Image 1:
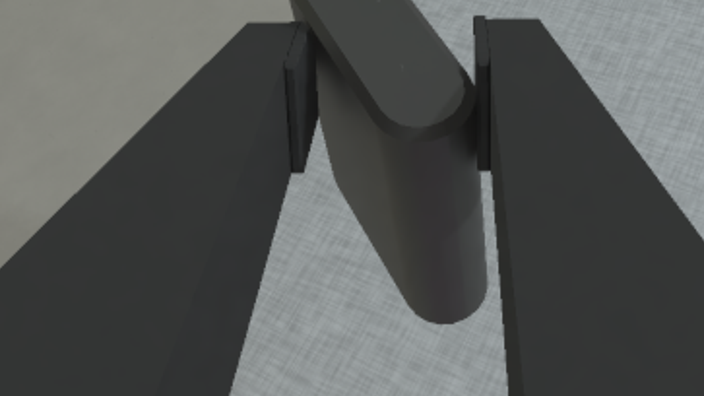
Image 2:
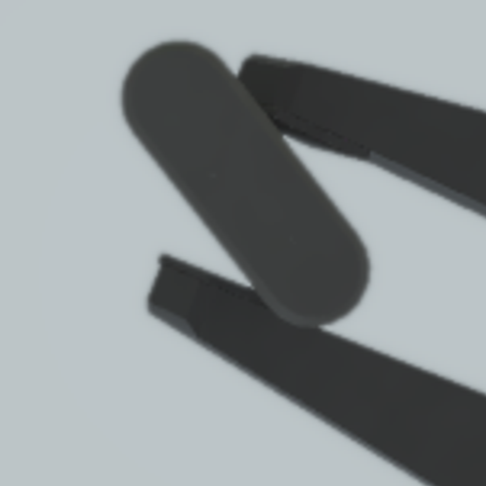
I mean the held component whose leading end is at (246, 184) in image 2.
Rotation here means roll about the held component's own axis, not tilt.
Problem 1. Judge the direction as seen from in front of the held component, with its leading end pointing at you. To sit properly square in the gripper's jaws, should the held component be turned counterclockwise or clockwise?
counterclockwise
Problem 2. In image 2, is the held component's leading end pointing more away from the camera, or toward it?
toward
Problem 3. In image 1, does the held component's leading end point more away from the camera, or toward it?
away
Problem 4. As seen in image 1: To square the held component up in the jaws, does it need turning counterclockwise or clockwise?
clockwise
